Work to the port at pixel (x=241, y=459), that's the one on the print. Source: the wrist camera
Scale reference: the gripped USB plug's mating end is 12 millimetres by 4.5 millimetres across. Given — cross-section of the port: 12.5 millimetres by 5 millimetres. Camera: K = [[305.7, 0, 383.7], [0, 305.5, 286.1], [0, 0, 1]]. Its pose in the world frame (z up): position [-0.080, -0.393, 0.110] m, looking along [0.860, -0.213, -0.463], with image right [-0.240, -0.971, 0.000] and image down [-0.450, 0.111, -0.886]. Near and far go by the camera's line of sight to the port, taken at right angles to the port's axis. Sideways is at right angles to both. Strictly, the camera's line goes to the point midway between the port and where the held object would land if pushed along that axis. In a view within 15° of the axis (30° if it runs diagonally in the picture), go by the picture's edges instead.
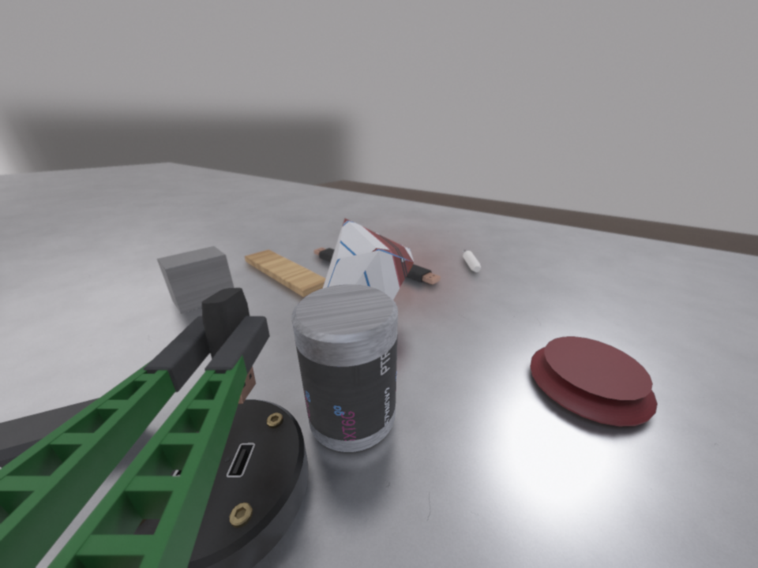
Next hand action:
Swing the gripped USB plug's tail end 4° to the left and 10° nearer to the camera, pivoting on its leading end. Shift the gripped USB plug 7.4 mm to the left and 5.8 mm nearer to the camera. Then guide it straight in.
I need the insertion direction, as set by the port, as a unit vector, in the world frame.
[0.00, 0.00, -1.00]
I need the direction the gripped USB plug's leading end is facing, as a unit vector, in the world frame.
[-0.18, 0.00, -0.98]
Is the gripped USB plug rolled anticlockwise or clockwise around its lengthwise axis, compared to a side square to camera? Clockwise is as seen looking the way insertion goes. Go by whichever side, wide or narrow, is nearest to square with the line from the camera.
clockwise
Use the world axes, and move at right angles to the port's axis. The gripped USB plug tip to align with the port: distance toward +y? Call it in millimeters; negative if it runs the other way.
4.9
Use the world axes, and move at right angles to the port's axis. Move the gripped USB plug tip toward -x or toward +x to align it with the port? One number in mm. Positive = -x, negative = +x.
8.0
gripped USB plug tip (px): [244, 393]
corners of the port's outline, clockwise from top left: [241, 444], [253, 444], [241, 475], [227, 475]
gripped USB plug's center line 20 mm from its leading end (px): [233, 345]
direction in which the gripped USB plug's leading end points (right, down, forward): [0.04, 0.95, 0.30]
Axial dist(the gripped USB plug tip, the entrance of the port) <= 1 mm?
no
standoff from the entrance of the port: 25.5 mm
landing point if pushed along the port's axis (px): [257, 438]
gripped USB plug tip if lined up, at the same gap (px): [225, 413]
